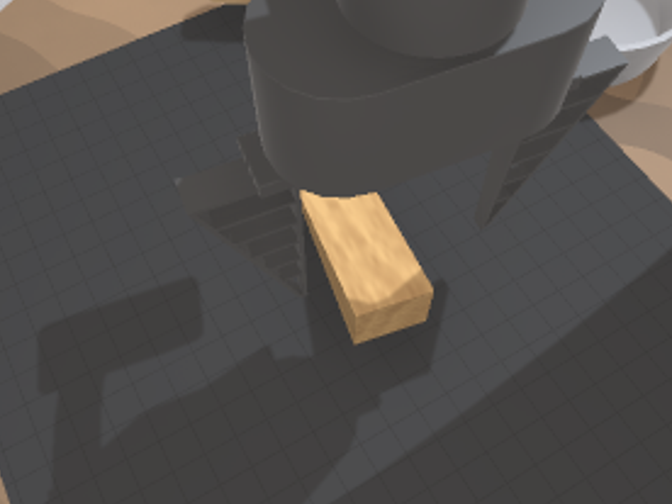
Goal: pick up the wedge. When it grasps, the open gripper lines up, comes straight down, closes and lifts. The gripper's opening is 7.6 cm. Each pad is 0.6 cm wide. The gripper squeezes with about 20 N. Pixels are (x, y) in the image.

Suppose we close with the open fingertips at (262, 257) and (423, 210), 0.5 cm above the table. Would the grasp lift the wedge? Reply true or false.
true
